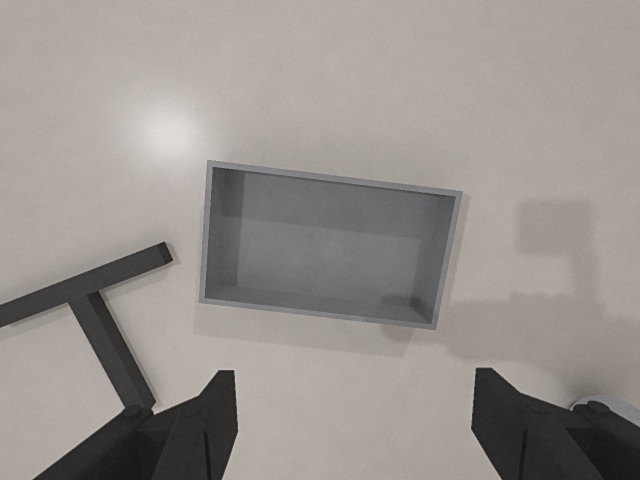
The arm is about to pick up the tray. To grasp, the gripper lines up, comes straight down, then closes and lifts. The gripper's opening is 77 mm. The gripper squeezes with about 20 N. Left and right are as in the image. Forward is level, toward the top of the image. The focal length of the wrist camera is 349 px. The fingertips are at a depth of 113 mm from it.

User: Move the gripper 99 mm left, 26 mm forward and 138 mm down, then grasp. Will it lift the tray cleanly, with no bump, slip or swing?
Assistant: Yes.
